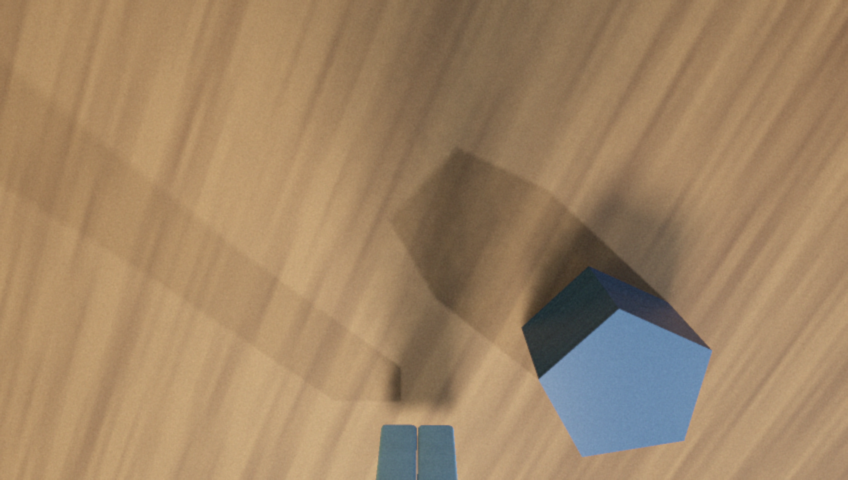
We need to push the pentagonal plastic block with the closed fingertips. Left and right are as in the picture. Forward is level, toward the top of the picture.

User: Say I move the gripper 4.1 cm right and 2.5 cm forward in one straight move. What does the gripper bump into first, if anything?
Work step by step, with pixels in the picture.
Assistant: Path of the gripper's tip: [417, 442] to [591, 352]
Height above the table: 1.0 cm to 1.0 cm
After 2.6 cm, a finger hits the pentagonal plastic block at [562, 417].
Answer: The pentagonal plastic block
